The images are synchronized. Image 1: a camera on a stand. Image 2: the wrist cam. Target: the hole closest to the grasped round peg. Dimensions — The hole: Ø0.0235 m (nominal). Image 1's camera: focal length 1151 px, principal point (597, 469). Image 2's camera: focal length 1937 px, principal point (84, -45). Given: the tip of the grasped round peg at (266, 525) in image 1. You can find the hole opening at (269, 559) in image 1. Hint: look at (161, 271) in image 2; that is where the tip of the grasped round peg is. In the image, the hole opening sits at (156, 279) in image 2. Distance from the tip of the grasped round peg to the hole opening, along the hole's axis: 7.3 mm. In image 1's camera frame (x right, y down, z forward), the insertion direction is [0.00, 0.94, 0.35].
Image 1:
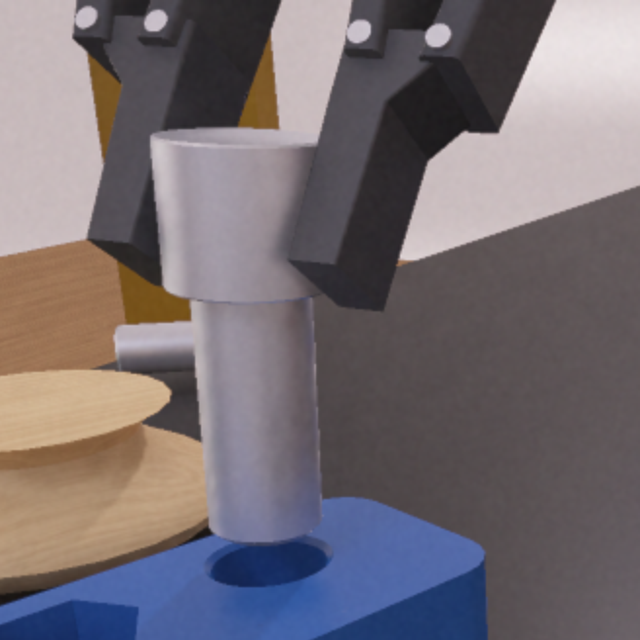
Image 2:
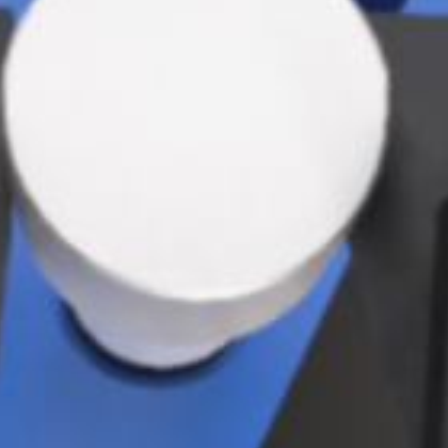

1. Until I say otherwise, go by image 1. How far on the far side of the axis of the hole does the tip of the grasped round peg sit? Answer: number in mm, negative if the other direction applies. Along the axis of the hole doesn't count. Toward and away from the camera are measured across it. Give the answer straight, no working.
0
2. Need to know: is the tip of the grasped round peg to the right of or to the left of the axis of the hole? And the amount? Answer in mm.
0 mm
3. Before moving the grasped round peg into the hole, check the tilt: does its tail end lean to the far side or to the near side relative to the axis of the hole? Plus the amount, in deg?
Near side, 1.2°
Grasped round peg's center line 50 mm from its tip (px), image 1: (251, 284)
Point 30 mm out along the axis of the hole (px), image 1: (254, 421)
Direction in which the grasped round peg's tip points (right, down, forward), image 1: [-0.04, 0.93, 0.36]
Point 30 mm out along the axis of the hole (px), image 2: (178, 230)
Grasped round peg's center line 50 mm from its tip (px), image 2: (180, 176)
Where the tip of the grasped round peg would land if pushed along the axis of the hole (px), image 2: (156, 281)
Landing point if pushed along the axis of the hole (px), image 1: (270, 558)
